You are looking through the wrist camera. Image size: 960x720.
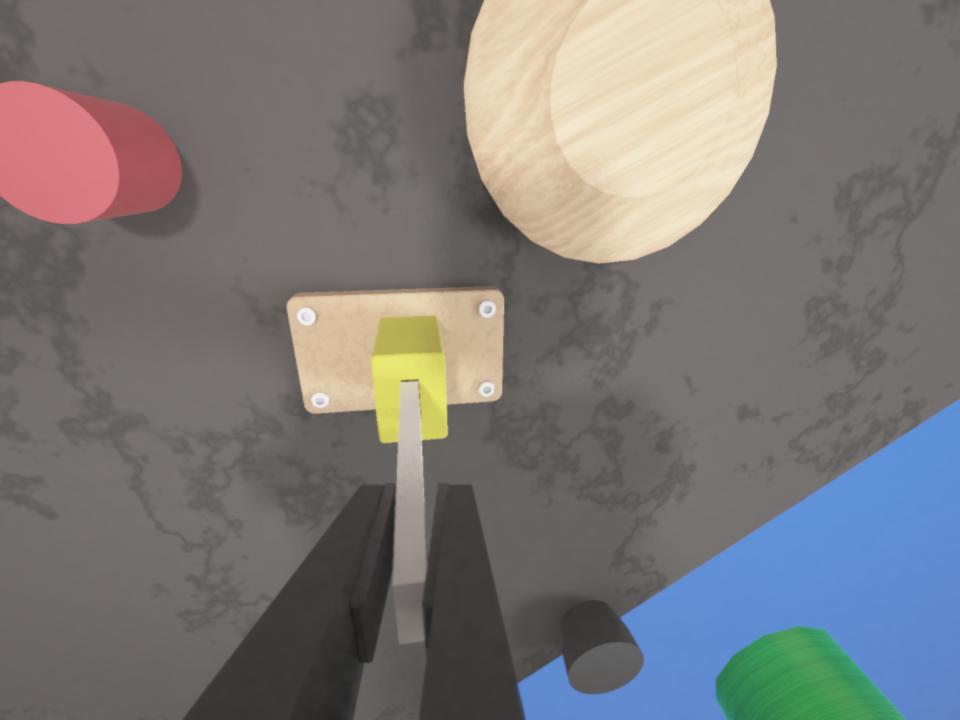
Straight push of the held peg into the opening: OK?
Yes. It's lined up and straight, so push it straight in.
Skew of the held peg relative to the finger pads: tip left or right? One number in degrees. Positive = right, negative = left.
-8
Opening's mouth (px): (411, 399)
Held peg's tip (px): (410, 401)
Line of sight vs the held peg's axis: 28 degrees
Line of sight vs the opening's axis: 28 degrees
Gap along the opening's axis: 1.1 mm
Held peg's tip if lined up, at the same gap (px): (411, 401)
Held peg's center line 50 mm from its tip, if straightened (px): (411, 565)
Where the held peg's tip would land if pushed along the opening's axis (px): (410, 399)
